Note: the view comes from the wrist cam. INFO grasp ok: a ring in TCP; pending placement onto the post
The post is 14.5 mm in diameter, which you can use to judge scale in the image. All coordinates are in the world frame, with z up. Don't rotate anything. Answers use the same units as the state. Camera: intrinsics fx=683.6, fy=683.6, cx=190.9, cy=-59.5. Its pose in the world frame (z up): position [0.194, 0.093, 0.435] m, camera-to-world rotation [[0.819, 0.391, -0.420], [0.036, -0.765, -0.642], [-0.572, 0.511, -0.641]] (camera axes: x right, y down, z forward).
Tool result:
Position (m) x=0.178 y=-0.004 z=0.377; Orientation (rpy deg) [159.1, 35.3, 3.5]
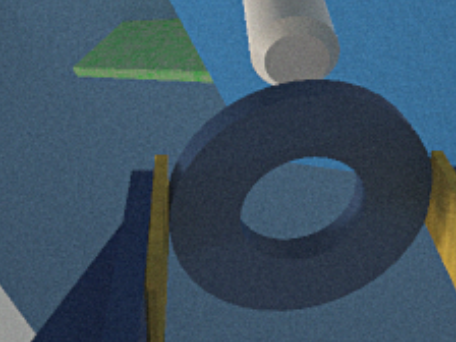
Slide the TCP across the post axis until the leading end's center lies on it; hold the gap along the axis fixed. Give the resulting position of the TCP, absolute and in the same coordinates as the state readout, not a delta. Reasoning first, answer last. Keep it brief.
Now at x=0.178 y=-0.004 z=0.377
Move by x=-0.002 y=0.015 z=-0.003
x: 0.178 - 0.002 = 0.176
y: -0.004 + 0.015 = 0.011
z: 0.377 - 0.003 = 0.374
Answer: x=0.176 y=0.011 z=0.374

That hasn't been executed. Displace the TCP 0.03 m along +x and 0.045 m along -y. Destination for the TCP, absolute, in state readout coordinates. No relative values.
x=0.208 y=-0.049 z=0.377
